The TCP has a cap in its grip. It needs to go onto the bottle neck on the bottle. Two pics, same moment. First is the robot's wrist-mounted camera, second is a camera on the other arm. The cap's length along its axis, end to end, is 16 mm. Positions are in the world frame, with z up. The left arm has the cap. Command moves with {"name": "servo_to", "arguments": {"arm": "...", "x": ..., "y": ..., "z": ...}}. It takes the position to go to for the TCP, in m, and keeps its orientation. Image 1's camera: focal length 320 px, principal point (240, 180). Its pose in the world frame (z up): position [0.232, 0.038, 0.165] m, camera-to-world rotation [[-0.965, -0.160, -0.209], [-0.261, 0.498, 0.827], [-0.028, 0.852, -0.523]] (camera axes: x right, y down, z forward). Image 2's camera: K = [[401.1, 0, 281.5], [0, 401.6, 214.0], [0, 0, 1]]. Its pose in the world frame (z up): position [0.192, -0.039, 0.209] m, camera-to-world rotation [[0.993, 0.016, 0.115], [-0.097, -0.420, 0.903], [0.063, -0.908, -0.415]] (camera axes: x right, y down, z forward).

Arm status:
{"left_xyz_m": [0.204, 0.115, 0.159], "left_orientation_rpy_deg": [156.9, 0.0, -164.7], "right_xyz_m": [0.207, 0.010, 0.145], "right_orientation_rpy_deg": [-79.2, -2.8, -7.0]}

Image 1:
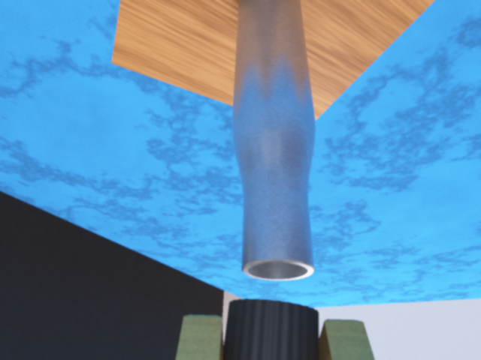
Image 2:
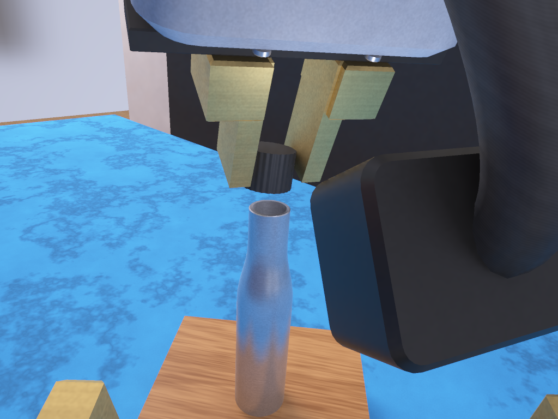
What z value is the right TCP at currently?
0.145
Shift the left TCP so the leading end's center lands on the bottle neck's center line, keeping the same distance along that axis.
{"name": "servo_to", "arguments": {"arm": "left", "x": 0.206, "y": 0.107, "z": 0.159}}
